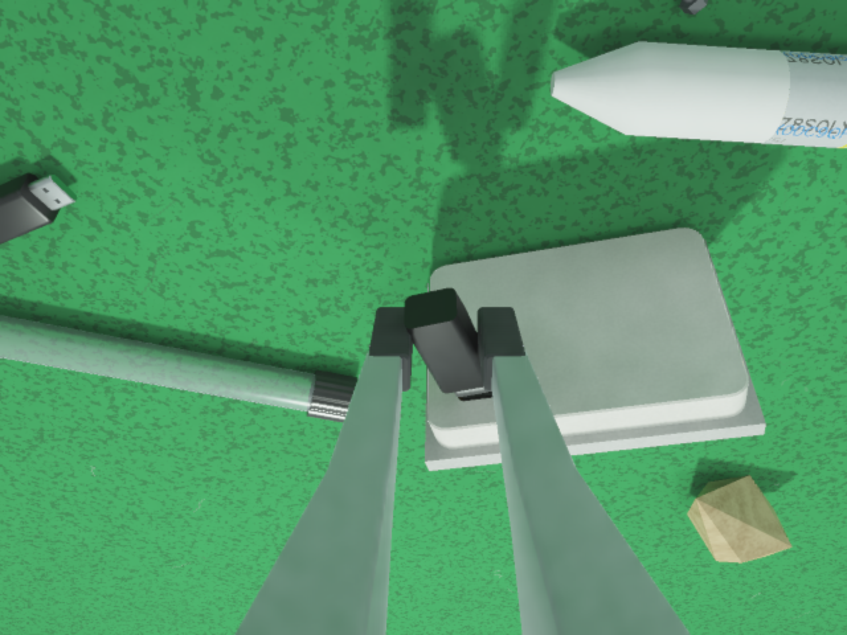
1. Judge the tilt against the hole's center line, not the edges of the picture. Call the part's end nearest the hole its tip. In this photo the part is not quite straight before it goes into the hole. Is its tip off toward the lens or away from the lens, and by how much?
Away from the lens, 3.4°

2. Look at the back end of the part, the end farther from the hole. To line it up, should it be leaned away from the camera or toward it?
Away

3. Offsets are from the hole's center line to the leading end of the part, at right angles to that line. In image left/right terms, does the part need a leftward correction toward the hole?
No

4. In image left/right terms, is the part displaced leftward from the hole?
Yes

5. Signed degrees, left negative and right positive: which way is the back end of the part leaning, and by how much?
-4.7°

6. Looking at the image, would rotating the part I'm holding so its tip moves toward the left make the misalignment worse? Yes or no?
No

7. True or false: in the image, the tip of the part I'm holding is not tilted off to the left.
True
